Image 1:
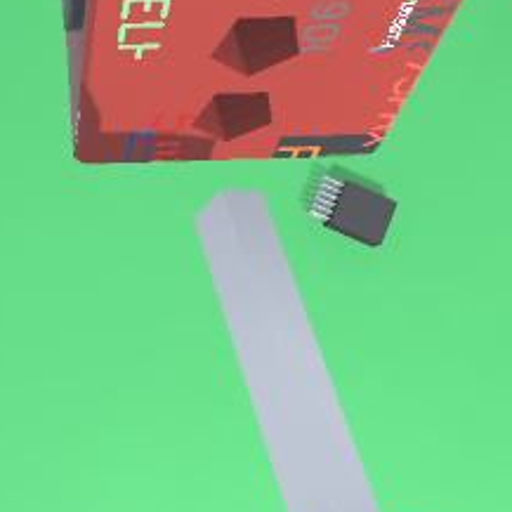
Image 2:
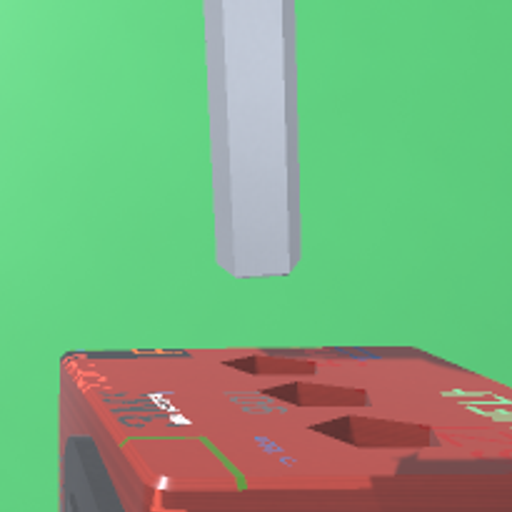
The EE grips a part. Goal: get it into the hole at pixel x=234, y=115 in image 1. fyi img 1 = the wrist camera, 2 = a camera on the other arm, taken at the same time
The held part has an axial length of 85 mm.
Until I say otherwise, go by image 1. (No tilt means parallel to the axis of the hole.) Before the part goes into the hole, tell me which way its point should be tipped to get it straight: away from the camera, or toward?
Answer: Toward

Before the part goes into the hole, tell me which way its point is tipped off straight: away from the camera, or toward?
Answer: Away

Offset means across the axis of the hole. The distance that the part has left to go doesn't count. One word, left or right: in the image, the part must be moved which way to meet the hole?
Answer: right

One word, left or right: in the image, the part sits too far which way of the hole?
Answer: left

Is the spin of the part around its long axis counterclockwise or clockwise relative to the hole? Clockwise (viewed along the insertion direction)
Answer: clockwise

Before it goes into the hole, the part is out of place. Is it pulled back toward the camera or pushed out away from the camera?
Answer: Pushed out
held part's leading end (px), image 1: (228, 209)
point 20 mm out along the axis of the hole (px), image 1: (249, 230)
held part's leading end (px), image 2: (259, 267)
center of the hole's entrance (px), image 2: (272, 365)
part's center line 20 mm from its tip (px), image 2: (253, 116)
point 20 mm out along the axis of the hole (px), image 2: (278, 207)
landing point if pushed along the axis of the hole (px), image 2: (256, 353)
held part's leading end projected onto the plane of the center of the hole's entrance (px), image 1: (220, 146)

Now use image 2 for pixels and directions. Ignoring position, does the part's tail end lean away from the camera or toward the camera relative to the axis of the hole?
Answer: toward

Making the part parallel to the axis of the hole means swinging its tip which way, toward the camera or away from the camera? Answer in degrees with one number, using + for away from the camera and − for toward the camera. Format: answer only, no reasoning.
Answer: -11

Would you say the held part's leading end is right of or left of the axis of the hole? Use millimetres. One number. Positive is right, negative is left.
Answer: -2.0

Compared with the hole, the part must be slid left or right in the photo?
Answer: Right
